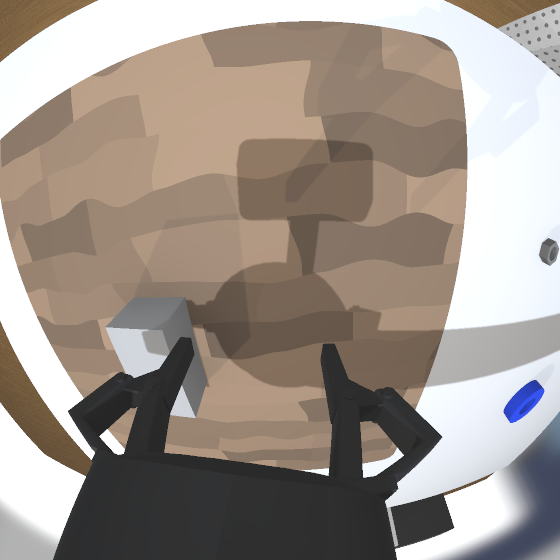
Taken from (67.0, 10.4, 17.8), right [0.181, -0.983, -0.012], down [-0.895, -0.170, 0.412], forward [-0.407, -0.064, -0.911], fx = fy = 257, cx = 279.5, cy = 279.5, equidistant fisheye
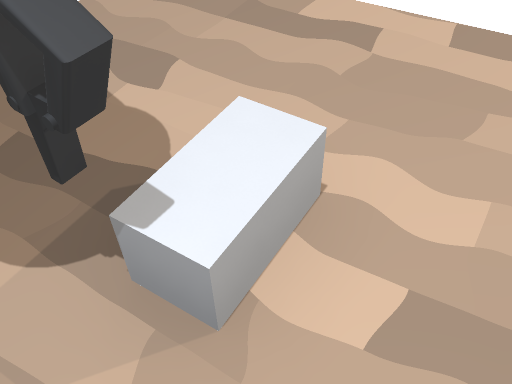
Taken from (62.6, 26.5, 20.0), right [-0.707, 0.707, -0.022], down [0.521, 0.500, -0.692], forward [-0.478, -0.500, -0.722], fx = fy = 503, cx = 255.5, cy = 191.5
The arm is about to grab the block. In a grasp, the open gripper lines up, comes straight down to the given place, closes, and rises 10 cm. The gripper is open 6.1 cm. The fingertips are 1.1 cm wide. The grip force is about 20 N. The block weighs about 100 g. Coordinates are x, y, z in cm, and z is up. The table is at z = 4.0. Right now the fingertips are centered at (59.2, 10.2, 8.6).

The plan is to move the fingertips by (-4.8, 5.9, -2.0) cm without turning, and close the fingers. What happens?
It's held firmly, and lifts cleanly.
